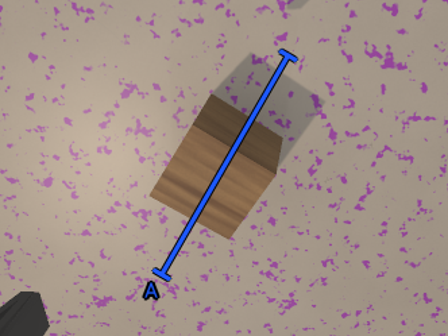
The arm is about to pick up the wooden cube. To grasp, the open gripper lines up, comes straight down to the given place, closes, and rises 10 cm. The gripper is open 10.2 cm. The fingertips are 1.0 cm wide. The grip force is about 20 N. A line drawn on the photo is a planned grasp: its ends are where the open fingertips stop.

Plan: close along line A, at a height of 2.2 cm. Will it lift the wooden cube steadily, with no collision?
Yes.
